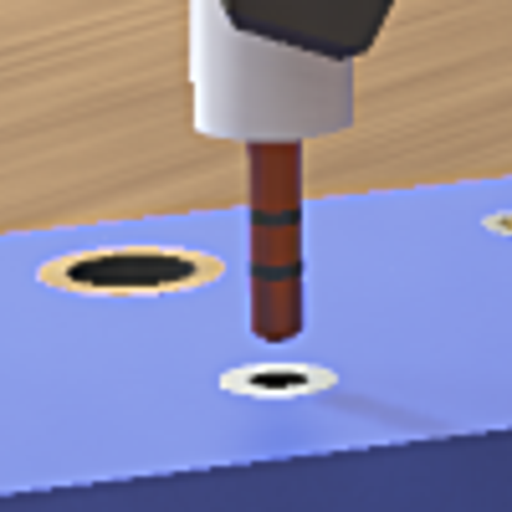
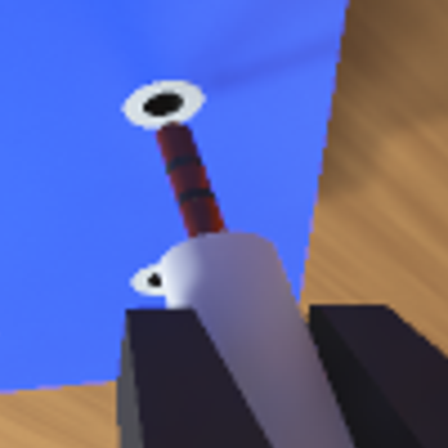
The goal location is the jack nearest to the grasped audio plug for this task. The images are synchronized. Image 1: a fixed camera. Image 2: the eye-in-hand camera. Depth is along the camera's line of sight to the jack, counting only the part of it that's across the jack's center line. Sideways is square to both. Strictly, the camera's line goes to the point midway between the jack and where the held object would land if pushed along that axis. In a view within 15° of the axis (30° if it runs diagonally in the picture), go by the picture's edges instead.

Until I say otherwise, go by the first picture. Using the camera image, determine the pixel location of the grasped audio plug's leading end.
[277, 337]

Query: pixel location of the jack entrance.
[278, 380]

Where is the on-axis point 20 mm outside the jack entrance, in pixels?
[272, 73]

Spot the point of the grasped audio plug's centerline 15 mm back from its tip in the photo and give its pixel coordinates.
[273, 106]

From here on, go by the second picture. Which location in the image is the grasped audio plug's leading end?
[171, 128]

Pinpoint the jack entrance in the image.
[163, 104]

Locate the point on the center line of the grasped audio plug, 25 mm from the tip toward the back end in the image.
[260, 388]

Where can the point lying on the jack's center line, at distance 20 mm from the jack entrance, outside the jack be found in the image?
[228, 295]

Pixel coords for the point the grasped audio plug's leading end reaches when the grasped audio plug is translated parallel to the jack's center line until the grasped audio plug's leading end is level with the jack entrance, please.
[163, 104]

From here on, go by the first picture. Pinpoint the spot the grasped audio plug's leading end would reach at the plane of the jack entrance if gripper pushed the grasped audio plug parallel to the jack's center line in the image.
[278, 380]

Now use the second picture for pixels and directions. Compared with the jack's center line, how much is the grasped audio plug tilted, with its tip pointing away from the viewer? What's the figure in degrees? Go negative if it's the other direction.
0

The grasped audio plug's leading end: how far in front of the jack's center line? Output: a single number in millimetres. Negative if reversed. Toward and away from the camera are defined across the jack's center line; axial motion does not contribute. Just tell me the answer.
0

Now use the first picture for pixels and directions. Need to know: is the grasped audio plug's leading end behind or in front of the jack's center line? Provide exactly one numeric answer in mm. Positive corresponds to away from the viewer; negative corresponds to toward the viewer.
0

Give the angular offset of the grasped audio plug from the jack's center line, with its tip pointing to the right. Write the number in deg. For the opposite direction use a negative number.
0
